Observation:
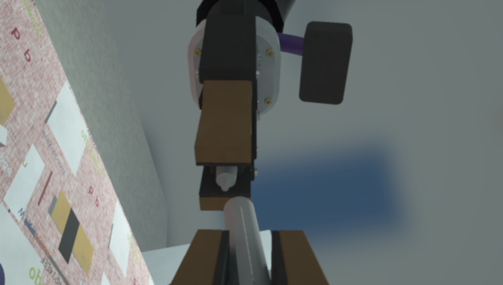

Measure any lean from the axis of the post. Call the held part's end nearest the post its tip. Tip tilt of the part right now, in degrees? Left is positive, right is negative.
+5.5°
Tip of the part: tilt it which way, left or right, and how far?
5.5° to the right
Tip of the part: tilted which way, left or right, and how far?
5.5° to the left
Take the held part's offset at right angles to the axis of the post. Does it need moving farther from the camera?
No.
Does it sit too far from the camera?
Yes.
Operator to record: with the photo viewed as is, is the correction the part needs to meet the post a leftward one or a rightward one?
Leftward
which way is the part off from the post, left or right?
right
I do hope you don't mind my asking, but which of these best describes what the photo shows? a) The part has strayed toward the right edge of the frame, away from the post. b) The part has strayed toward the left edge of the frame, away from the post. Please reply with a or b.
a
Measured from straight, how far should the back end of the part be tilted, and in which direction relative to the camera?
14.6°, away from the camera
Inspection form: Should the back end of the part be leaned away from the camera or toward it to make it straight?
The back end should be leaned 14.6° away from the camera.
